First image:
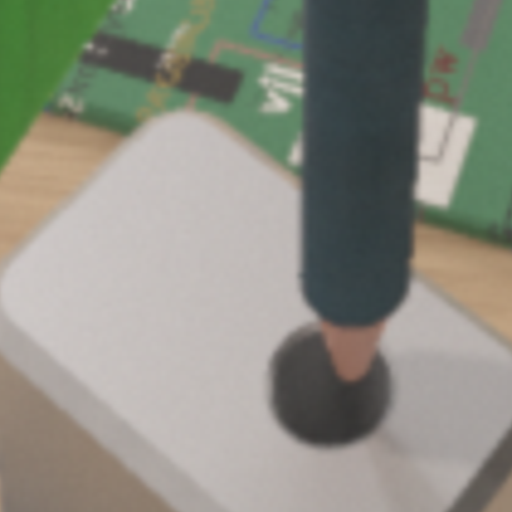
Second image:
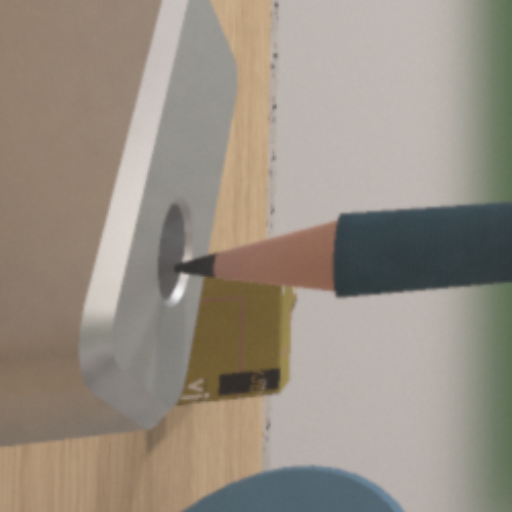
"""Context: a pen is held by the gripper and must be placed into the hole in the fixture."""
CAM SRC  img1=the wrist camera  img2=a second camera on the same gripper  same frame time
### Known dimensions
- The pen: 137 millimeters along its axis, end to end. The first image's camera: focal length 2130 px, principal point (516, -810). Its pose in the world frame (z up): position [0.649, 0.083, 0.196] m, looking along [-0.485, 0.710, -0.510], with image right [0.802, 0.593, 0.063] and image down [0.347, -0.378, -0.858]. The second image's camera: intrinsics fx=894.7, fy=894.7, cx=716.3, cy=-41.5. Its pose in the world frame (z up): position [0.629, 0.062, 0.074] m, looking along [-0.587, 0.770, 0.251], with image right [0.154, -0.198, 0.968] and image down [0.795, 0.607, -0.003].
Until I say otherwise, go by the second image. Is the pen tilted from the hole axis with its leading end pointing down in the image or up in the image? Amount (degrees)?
0°
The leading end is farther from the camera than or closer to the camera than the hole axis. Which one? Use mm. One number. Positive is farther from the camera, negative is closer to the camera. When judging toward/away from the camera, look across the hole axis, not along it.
-0.3
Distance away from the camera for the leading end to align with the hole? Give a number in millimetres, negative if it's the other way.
+0.3
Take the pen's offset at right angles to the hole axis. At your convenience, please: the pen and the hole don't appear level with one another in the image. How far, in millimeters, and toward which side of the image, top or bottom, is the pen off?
Toward the bottom, 1.5 mm
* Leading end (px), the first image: (350, 391)
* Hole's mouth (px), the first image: (332, 382)
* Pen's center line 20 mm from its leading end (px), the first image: (357, 216)
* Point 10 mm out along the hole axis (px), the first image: (335, 298)
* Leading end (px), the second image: (175, 268)
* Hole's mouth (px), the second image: (176, 251)
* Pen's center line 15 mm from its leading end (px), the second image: (354, 254)
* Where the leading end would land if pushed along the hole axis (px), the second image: (173, 268)
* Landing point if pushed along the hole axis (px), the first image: (350, 393)
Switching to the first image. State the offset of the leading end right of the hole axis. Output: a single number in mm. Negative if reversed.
+1.3
